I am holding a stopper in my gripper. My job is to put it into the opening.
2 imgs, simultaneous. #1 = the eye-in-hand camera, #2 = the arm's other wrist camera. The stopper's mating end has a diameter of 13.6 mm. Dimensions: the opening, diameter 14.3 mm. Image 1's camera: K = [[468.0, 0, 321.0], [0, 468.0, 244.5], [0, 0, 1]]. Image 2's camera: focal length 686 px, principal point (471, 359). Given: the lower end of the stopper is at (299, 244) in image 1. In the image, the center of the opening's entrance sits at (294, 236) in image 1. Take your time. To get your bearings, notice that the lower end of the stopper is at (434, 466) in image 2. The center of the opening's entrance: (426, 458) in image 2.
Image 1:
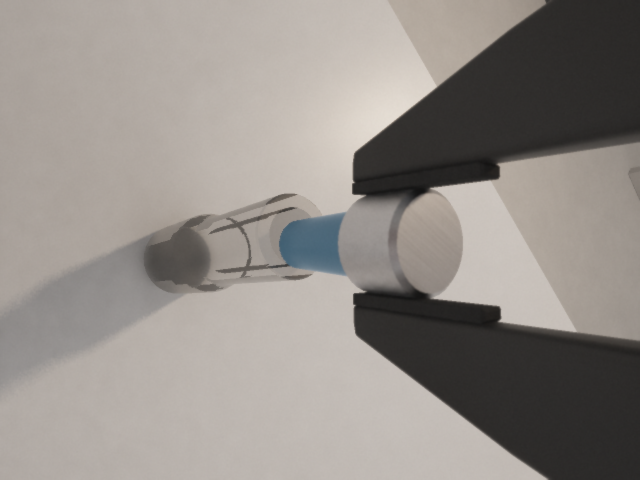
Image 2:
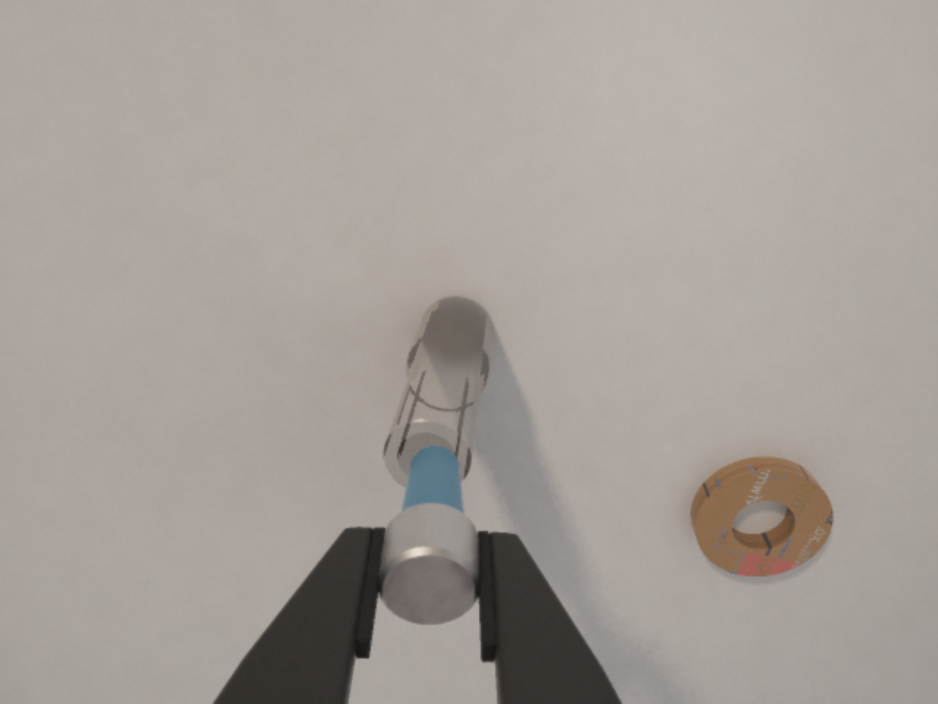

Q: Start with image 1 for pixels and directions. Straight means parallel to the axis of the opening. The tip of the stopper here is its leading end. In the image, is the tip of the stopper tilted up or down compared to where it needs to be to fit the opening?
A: up

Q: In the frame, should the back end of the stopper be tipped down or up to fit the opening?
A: up

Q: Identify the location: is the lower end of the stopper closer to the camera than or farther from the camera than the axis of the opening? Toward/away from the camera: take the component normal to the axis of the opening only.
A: closer

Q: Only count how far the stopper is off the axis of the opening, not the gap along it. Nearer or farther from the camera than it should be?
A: nearer
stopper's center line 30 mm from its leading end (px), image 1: (390, 243)
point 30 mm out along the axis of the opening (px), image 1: (381, 219)
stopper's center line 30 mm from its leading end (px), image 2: (430, 554)
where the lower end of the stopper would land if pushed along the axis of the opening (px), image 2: (436, 460)
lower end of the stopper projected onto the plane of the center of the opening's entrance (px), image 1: (294, 245)
